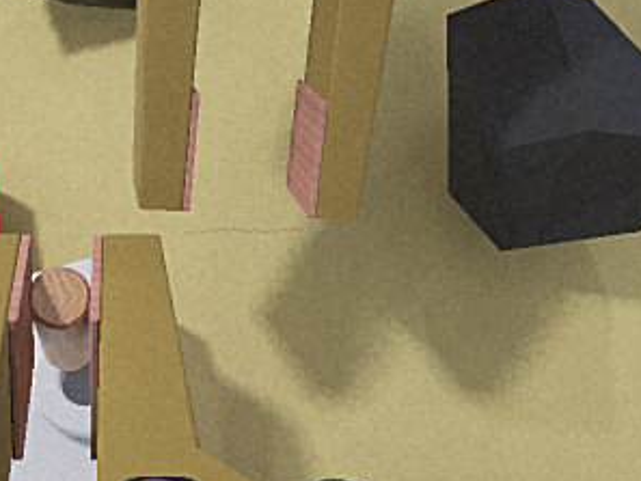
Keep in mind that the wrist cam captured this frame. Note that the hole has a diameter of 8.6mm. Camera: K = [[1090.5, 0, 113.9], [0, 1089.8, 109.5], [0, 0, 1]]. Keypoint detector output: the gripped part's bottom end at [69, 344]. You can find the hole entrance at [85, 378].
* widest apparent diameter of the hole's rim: 53 px
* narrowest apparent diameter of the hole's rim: 52 px
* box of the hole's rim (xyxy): [59, 352, 111, 405]
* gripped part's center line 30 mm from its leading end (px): [60, 297]
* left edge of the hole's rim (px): [59, 378]
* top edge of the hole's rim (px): [86, 352]
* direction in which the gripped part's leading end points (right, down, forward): [0.00, 0.39, 0.92]
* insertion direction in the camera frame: [0.00, 0.39, 0.92]
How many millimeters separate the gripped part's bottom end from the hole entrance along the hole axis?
Can't tell exactly from nearly end-on: probably 9 to 28 mm. A side view would help.
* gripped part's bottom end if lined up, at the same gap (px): [83, 361]
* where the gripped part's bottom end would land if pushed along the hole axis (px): [72, 363]
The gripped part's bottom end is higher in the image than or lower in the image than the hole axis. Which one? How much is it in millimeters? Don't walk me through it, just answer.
higher, 2.5 mm
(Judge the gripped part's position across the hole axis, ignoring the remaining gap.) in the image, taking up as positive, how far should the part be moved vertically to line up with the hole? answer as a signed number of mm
-2.5 mm
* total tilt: 0 deg
